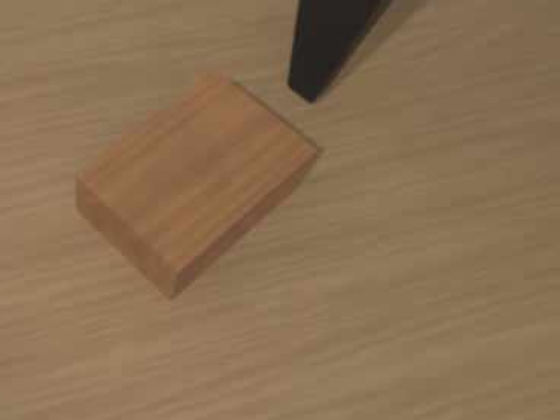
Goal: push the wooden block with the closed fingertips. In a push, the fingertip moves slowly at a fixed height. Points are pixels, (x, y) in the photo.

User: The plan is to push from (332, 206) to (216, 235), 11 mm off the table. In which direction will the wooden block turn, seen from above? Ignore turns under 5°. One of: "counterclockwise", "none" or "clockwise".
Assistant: clockwise
